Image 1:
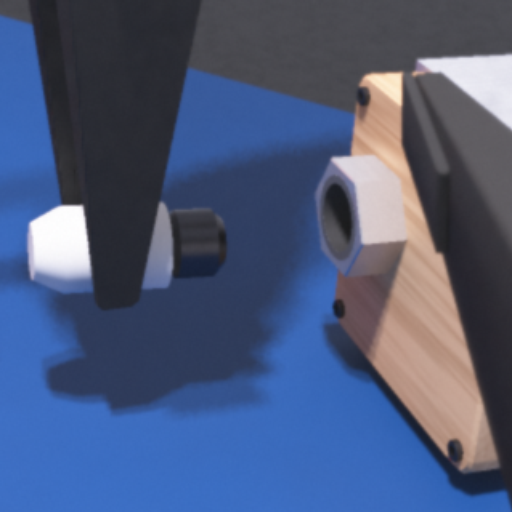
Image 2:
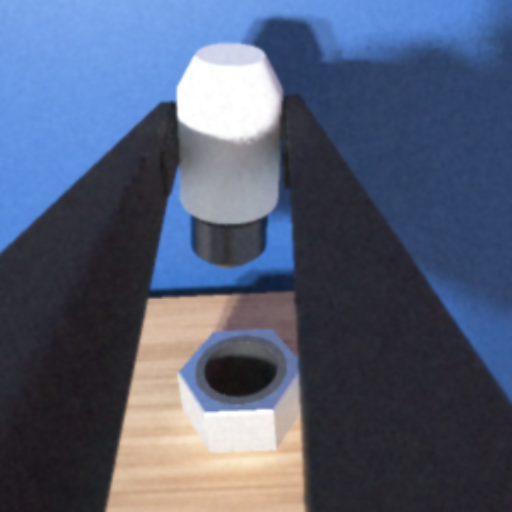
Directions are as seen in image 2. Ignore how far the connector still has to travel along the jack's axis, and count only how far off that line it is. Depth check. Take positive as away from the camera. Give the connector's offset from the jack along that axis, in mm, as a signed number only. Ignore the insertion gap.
+3.6

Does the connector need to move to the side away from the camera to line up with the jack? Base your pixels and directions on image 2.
No

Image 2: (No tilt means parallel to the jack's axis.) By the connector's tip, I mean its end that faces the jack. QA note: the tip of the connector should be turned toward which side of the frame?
Right
